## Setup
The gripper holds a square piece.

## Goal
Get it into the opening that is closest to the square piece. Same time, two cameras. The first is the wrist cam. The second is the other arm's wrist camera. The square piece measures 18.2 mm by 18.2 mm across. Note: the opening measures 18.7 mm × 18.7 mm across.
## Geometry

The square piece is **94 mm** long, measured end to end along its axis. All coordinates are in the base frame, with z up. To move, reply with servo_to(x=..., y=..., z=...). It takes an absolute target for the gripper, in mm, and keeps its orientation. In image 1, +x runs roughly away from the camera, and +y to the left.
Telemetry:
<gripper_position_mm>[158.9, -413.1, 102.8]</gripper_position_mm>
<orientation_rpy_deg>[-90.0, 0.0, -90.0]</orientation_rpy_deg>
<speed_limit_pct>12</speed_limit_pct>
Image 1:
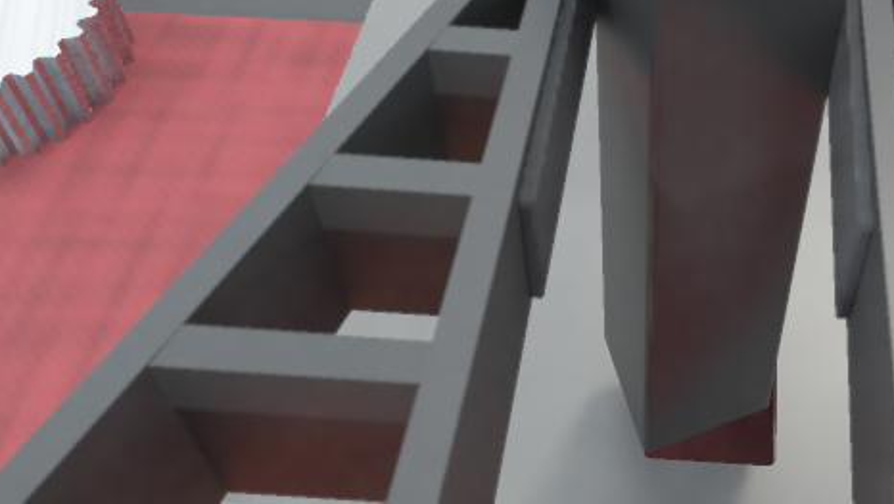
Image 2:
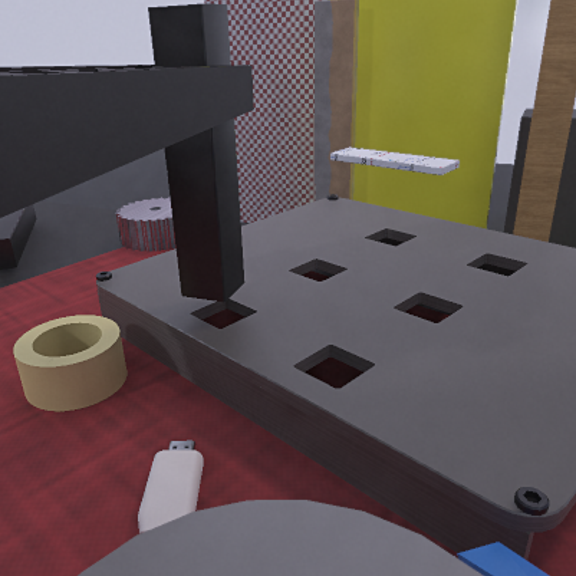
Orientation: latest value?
[-90.0, 0.0, -90.0]

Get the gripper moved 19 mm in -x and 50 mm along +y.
servo_to(x=139.9, y=-363.1, z=102.8)

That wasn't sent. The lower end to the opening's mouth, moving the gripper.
servo_to(x=159.3, y=-417.3, z=94.1)
